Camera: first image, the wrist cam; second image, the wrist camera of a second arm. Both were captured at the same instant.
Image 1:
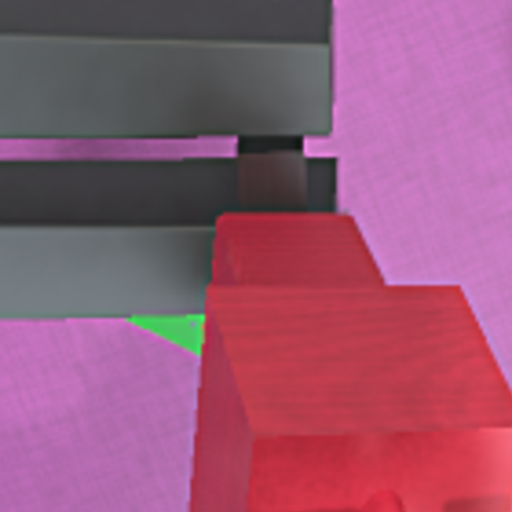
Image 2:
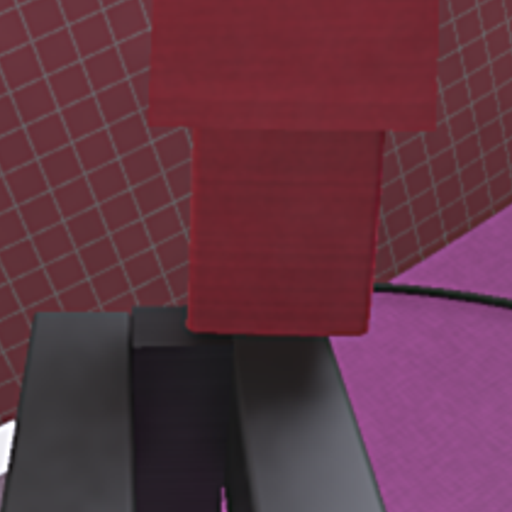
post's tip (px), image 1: (272,196)
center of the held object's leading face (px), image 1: (278,287)
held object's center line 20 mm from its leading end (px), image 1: (322,407)
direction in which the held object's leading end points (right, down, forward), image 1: [-0.17, -0.32, 0.93]
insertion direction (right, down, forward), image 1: [0.00, -0.31, 0.95]
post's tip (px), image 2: (181,325)
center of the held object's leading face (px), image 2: (276,304)
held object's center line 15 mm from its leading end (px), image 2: (285,145)
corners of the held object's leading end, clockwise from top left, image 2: (194,272), (356,276), (369,338), (186,334)
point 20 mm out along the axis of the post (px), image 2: (186,126)
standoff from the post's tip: 2 mm
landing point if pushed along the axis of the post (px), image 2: (275,319)
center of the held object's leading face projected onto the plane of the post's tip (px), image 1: (278,278)
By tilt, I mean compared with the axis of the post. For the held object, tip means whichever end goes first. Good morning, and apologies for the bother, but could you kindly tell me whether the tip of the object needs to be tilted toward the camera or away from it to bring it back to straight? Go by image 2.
Away
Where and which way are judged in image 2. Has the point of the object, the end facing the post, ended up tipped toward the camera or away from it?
Toward the camera
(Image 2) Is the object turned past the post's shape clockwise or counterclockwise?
clockwise
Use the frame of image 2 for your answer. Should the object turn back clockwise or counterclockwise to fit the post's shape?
counterclockwise
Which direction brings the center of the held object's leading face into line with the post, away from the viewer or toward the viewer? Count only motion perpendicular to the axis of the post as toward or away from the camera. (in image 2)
toward
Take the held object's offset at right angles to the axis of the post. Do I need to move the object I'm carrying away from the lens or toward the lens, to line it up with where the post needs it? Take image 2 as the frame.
I need to move it toward the lens.
